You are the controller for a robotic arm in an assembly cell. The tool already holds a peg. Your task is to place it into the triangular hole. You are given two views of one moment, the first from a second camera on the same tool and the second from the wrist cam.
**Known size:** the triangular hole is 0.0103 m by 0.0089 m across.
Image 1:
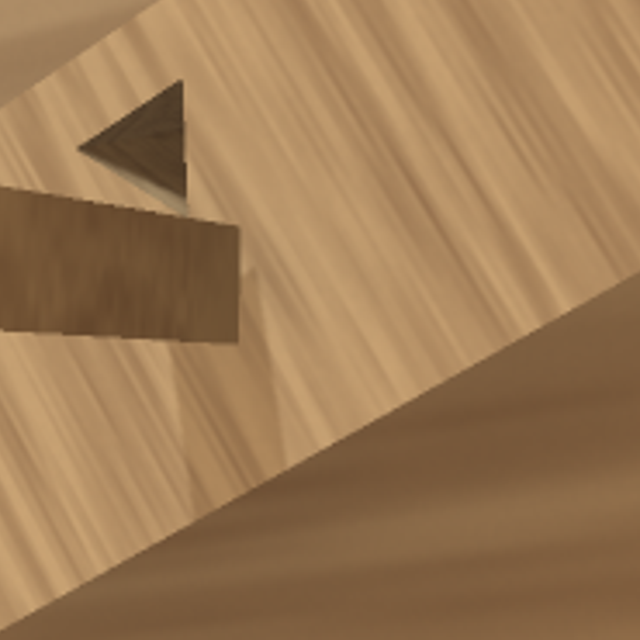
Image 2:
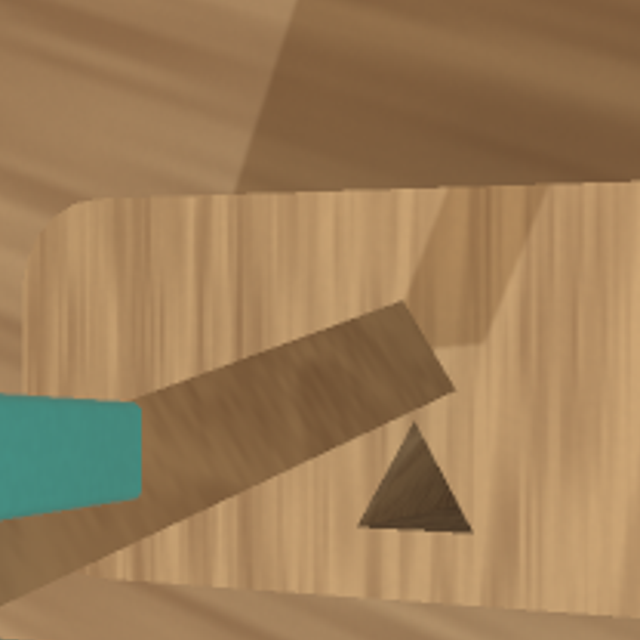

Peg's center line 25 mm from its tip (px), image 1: (45, 266)
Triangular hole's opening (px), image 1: (148, 148)
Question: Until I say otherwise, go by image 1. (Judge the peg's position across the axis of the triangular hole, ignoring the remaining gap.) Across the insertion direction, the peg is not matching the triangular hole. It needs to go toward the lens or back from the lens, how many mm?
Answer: Back from the lens, 3 mm.
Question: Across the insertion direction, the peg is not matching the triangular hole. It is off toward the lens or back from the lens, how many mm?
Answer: Toward the lens, 3 mm.
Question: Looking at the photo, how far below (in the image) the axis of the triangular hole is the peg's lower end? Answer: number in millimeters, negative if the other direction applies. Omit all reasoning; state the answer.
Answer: 11
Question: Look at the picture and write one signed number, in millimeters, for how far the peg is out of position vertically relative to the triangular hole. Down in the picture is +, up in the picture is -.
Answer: +11 mm
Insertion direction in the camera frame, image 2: [0.48, 0.00, 0.88]
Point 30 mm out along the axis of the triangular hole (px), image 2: (245, 527)
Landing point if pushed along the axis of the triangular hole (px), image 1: (219, 280)
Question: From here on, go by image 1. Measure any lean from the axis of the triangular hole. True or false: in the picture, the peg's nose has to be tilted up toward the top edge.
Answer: True
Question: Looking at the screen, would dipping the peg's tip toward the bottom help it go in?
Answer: No
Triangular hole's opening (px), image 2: (414, 493)
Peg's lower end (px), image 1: (208, 284)
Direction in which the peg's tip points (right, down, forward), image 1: [0.50, 0.18, 0.85]
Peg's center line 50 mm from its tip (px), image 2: (41, 514)
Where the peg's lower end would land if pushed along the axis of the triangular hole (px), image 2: (417, 359)
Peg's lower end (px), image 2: (406, 359)
